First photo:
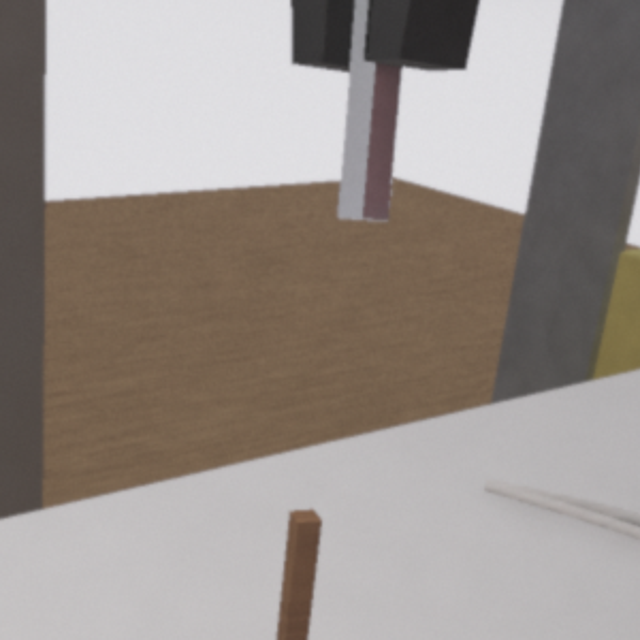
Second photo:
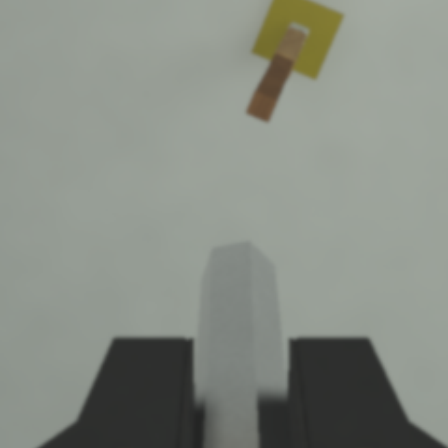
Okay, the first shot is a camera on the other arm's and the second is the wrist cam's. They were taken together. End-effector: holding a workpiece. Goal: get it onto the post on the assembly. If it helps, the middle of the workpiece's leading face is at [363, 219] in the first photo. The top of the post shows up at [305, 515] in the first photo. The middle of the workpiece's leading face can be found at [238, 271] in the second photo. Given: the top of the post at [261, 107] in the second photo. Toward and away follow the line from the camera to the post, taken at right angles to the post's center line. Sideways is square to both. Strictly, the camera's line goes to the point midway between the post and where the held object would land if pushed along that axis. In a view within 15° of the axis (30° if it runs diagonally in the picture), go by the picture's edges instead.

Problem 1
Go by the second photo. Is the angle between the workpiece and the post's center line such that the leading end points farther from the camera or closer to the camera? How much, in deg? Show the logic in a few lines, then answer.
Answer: Leading end at [238, 271]
30 mm back along its center line: [239, 391]
If it were straight, that would be at [205, 369]
The difference has a component of 9.5 px farther from the camera
At about 6.63 px/mm, that's 9.5 / 6.63 = 1.4 mm
Its back end leans asin(1.4 / 30) = 3° that way, so its leading end points closer to the camera
=> Closer, 3 deg

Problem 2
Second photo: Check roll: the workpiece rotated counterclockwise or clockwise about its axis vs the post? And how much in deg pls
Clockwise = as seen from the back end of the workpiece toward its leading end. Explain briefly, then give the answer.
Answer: Across its leading end, its midline runs from [206, 262] to [268, 280]
Matched to the post, that would run from [207, 261] to [268, 282]
So it's rolled about 4° counterclockwise
=> Counterclockwise, 4 deg

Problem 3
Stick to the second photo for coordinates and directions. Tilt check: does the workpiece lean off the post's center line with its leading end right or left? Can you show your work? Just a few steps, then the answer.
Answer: Leading end at [238, 271]
30 mm back along its center line: [239, 391]
If it were straight, that would be at [205, 369]
The difference has a component of 40.5 px right
At about 7.54 px/mm, that's 40.5 / 7.54 = 5.4 mm
Its back end leans asin(5.4 / 30) = 10° that way, so its leading end points left
=> Left

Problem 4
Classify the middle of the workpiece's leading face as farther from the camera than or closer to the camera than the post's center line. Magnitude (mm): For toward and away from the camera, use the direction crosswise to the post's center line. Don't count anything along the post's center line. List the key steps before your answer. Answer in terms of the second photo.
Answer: The second photo: leading end at [238, 271], post at [261, 107]
The first photo: leading end at [363, 219], post at [305, 515]
Let g be the gap along the axis, d the offset away from the second photo's camera, and s the offset to the right in the second photo
s ≈ 7.9 mm
In the second photo it looks 26.7 mm out along the axis: 0.26 g + 0.96 d - 0.07 s = 26.7
In the first photo it looks 66.8 mm out along the axis: 0.9 g + 0.18 d + 0.4 s = 66.8
Solving: g = 68.8 mm, d = 9.8 mm
=> Farther, 9.8 mm

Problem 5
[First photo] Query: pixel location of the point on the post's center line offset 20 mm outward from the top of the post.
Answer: [314, 438]

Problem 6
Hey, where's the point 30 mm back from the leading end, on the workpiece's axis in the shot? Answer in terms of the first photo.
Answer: [375, 77]

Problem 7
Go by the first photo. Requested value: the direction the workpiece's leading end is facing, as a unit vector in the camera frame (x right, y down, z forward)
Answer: [-0.06, 0.97, 0.25]

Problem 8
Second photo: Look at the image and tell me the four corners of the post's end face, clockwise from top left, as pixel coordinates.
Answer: [254, 90], [278, 100], [268, 123], [245, 113]

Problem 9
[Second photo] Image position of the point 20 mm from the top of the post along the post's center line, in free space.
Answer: [251, 128]

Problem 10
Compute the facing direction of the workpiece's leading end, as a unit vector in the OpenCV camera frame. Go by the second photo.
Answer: [0.00, -0.31, 0.95]

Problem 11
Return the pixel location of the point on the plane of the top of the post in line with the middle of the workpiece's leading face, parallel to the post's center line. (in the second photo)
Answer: [277, 152]

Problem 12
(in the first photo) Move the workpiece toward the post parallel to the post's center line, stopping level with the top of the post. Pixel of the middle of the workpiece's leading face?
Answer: [329, 498]
